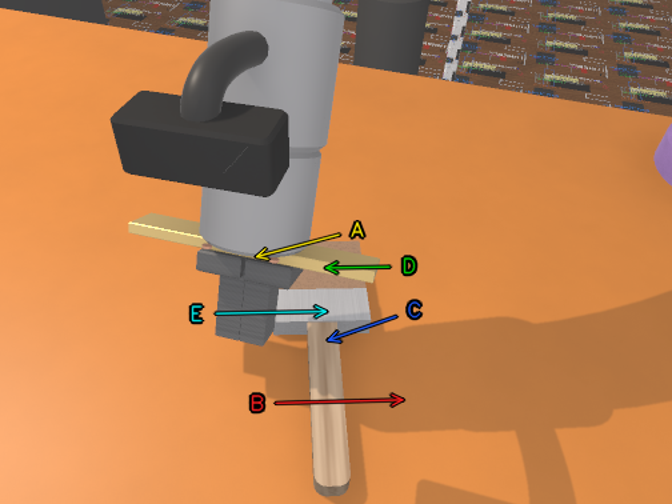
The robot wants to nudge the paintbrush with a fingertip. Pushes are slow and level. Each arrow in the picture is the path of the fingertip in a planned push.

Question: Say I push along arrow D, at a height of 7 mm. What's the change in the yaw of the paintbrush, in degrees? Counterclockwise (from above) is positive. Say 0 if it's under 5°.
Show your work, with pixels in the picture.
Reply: The push goes from (389, 266) to (326, 267).
In the picture, it goes mostly left.
The center of mass is at (321, 320).
The push's line passes above the center of mass.
Pushing left, above the center of mass, turns it counterclockwise.
Answer: 20
